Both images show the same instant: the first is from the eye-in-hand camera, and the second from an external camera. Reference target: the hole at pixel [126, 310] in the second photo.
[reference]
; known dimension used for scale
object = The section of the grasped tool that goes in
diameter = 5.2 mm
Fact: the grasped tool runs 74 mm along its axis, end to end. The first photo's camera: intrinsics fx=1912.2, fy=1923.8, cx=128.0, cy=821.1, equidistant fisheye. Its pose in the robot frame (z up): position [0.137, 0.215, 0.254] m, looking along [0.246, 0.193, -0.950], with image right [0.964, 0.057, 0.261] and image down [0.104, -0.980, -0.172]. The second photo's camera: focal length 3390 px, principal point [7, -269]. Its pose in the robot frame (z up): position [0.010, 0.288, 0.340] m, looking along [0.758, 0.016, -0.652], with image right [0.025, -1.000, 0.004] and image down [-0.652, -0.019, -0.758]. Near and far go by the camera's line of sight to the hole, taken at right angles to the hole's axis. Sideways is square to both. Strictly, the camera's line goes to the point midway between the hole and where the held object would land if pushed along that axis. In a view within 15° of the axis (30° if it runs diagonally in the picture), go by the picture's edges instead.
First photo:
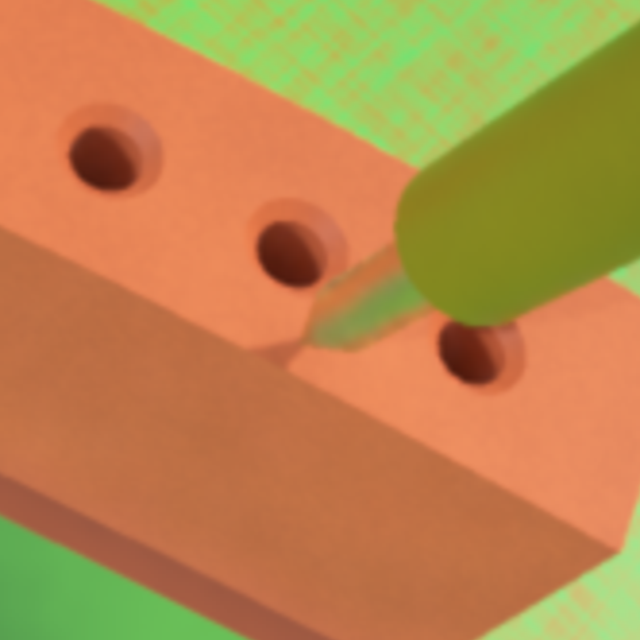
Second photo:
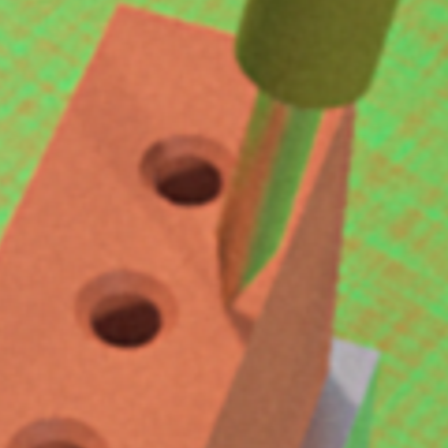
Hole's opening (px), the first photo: [297, 246]
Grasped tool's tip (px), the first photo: [303, 341]
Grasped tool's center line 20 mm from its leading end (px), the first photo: [427, 268]
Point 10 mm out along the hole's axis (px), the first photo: [347, 183]
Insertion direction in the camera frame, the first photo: [-0.26, 0.17, 0.95]
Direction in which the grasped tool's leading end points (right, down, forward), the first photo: [-0.30, 0.00, 0.95]
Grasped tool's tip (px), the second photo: [226, 304]
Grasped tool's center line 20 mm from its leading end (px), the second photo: [284, 120]
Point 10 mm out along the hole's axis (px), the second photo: [129, 223]
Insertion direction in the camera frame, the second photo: [0.00, 0.76, 0.65]
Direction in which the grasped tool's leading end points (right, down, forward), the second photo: [-0.17, 0.78, 0.61]
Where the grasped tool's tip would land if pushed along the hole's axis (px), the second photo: [226, 306]
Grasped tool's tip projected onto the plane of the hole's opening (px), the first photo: [302, 343]
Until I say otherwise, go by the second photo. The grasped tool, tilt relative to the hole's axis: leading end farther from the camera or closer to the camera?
Closer
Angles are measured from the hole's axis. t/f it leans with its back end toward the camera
false
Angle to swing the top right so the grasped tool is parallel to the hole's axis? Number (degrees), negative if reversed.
-9
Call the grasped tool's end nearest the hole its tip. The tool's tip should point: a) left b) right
b
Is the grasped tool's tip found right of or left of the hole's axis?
Right
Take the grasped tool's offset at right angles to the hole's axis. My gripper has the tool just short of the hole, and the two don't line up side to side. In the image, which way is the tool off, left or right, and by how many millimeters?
Right, 7.6 mm
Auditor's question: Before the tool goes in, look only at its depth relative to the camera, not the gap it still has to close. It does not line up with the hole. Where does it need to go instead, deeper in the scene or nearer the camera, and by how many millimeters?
Nearer the camera, 1.0 mm
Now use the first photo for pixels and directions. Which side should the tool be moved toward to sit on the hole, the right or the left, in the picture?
left
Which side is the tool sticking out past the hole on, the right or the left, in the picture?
right
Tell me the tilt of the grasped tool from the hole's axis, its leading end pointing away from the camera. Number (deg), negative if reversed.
7
